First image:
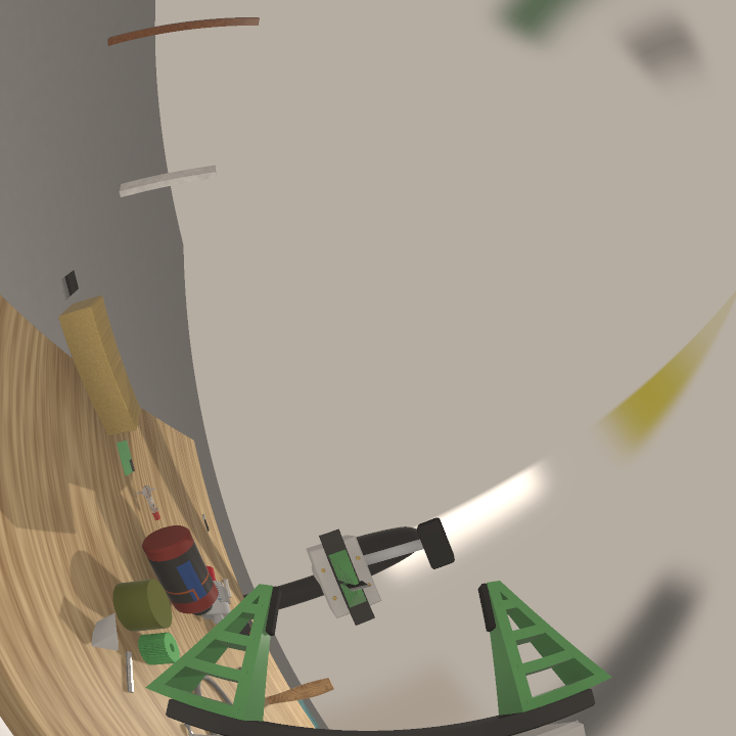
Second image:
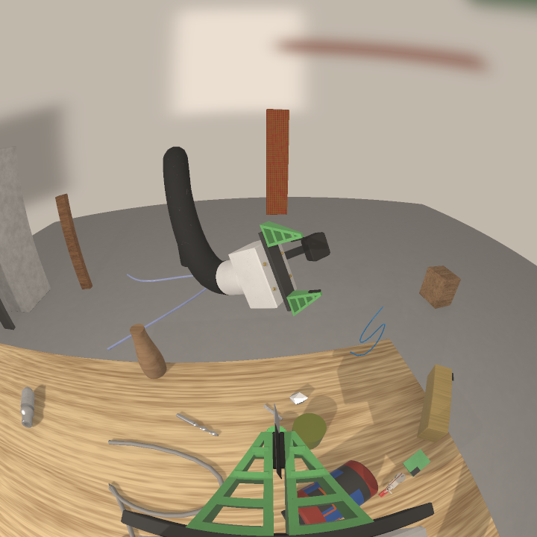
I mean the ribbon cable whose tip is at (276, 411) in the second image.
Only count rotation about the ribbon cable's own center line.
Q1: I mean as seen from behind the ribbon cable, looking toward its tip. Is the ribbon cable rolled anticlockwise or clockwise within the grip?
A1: anticlockwise
